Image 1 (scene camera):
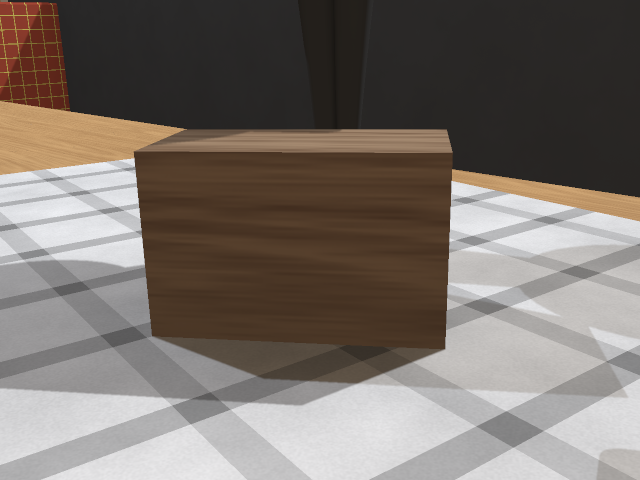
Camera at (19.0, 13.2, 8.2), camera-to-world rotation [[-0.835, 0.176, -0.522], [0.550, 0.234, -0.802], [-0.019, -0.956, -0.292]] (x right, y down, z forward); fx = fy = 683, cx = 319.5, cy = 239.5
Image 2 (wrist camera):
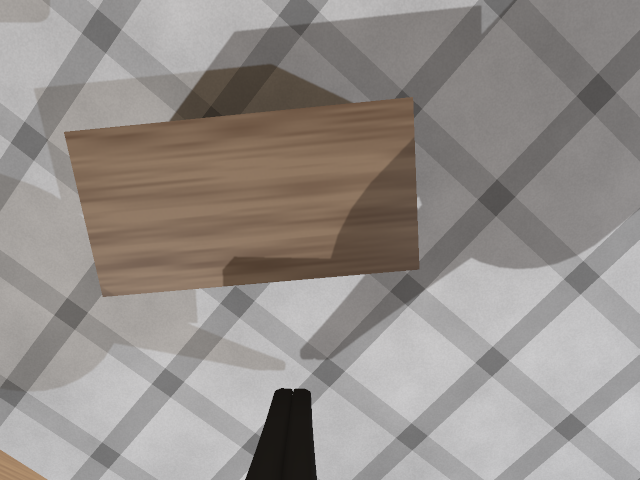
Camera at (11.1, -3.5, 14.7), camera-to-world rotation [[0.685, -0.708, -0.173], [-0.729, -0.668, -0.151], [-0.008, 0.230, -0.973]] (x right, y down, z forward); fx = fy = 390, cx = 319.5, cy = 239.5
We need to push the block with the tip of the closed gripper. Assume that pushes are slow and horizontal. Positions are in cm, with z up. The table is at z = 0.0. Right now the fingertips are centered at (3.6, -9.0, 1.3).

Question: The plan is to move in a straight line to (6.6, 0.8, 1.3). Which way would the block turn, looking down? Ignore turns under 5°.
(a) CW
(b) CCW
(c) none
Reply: a

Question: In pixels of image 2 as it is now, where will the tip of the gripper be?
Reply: (137, 157)

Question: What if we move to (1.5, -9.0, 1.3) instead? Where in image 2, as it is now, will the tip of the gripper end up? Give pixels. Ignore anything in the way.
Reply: (256, 427)
